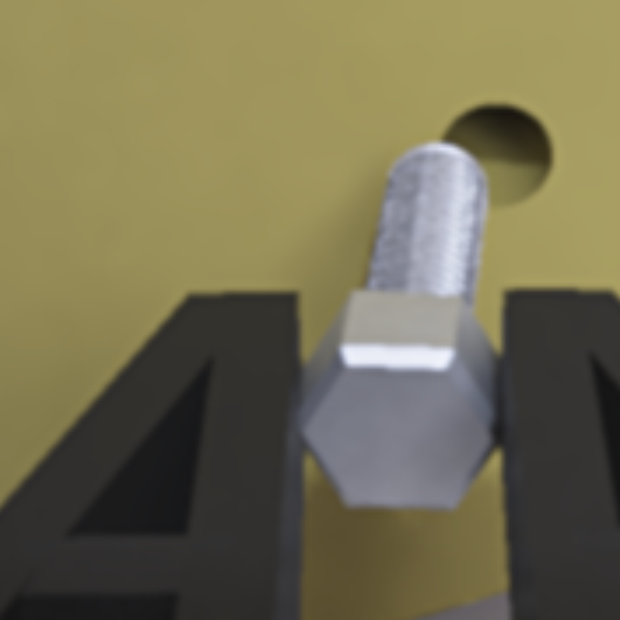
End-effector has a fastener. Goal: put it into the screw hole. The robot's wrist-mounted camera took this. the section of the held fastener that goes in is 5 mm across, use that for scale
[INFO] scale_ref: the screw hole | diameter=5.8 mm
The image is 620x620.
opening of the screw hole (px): [496, 156]
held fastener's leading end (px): [437, 188]
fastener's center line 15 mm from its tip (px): [411, 351]
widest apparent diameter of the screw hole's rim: 115 px
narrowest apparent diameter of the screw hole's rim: 104 px
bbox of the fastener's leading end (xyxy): [388, 143, 486, 233]
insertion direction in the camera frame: [0.00, -0.61, 0.79]
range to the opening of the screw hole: 11.7 cm
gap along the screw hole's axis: 4.8 mm
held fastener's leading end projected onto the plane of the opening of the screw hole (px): [438, 144]
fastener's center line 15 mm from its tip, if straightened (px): [435, 351]

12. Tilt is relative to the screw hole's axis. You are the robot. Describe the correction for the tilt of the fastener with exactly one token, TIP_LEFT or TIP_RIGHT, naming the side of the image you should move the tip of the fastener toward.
TIP_LEFT

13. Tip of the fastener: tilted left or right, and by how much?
Right by 4.0°

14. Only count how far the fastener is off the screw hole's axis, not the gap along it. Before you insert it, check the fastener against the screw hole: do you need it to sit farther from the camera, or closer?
Farther

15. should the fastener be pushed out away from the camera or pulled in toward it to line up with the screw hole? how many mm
pushed out away from the camera, 0.7 mm
